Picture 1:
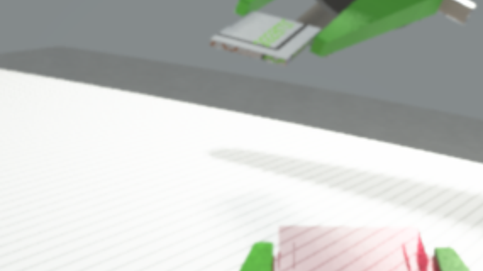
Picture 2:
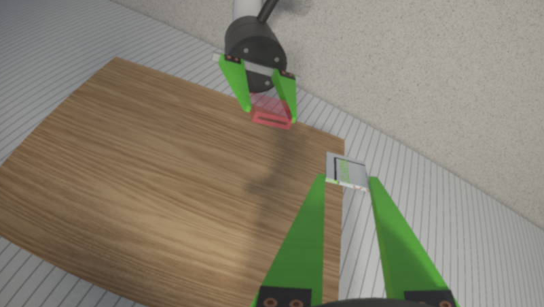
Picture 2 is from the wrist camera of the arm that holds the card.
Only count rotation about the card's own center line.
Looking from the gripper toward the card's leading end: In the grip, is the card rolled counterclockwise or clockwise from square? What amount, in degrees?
clockwise, 13°
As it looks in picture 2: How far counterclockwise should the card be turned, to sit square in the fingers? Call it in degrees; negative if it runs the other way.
13
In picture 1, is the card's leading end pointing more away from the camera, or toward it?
toward
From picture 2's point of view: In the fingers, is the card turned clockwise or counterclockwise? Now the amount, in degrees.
clockwise, 13°
